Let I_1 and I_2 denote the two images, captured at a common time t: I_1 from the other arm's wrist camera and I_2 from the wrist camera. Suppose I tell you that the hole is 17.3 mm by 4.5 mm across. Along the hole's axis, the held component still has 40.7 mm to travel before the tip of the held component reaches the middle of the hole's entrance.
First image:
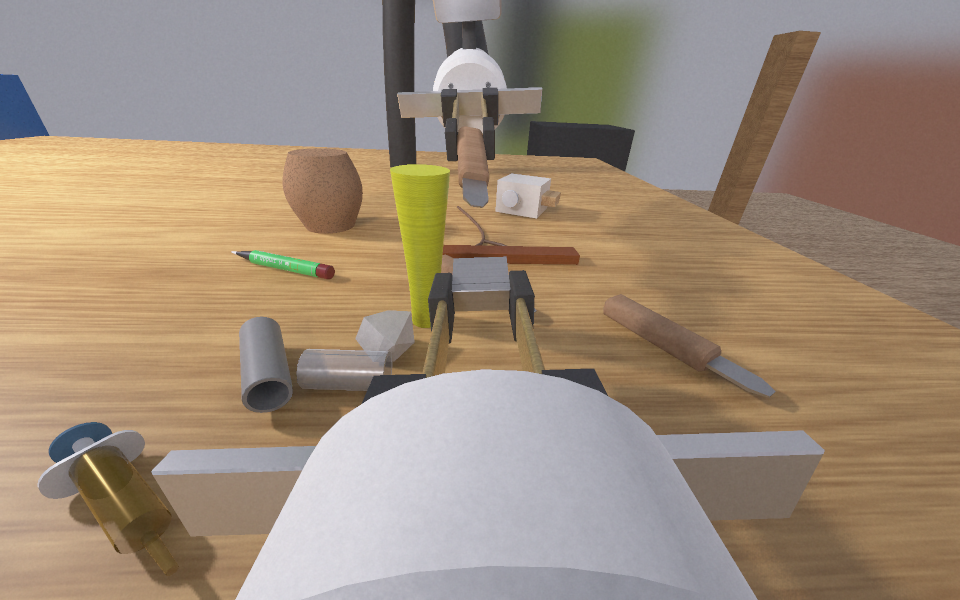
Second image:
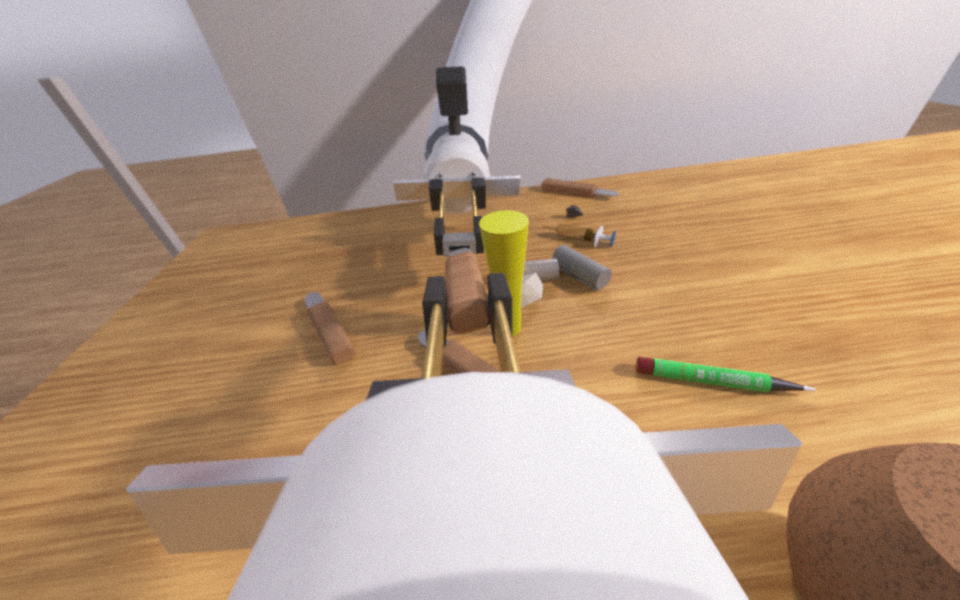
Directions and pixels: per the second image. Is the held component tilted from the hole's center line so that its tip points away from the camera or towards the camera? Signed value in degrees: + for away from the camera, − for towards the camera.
1.0
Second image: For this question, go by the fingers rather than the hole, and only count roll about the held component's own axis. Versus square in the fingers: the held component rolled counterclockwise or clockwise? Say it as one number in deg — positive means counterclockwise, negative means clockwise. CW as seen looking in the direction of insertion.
12.5
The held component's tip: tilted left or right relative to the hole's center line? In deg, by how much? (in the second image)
Left, 2.0°
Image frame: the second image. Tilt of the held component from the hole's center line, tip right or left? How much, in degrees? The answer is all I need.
Left, 2.0°
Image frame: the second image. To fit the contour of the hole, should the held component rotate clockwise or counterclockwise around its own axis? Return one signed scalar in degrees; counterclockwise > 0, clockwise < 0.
-12.5
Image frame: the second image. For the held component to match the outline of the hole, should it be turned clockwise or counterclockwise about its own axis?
Clockwise
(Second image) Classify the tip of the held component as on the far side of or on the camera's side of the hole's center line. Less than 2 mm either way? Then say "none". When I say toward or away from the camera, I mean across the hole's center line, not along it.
Camera's side
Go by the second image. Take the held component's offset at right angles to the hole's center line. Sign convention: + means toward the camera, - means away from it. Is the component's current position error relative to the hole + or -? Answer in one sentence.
The error is +.
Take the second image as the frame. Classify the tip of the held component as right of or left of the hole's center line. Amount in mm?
0 mm
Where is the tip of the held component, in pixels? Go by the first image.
[476, 206]
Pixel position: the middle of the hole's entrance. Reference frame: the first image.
[480, 267]
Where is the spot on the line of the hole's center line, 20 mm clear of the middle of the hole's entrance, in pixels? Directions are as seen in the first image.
[479, 244]
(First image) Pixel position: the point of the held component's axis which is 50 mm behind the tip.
[472, 167]
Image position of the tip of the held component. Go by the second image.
[460, 249]
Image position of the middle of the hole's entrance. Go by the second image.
[459, 248]
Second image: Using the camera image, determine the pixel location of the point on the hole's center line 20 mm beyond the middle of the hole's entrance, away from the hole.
[459, 256]
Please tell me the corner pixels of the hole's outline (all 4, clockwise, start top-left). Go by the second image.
[448, 246], [470, 245], [470, 250], [448, 251]
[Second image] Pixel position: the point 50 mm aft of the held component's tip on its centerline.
[463, 274]
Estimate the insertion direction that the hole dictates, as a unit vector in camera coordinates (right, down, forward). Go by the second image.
[-0.05, -0.43, 0.90]
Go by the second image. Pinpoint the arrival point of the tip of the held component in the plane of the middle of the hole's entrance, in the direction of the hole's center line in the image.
[459, 234]
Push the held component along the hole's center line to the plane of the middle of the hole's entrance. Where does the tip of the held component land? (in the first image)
[477, 249]
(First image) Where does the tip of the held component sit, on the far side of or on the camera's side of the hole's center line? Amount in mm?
Camera's side, 11 mm
